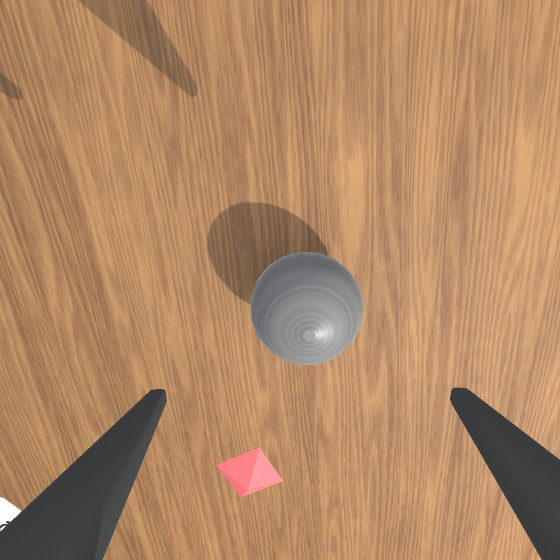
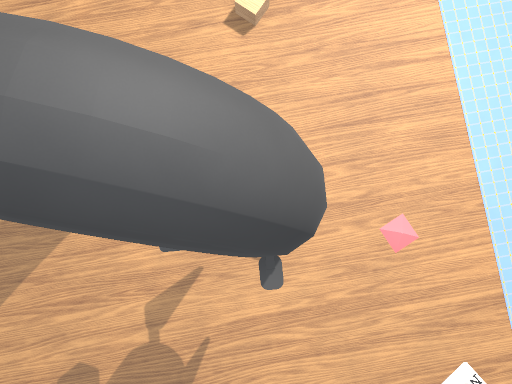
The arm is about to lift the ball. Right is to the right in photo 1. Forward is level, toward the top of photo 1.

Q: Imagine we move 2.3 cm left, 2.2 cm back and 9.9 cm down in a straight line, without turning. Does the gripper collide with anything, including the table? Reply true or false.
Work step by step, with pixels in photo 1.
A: Path of the gripper's tip: [307, 395] to [254, 311]
Height above the table: 14.2 cm to 4.3 cm
After 8.8 cm, a finger hits the ball at [338, 321].
Answer: true
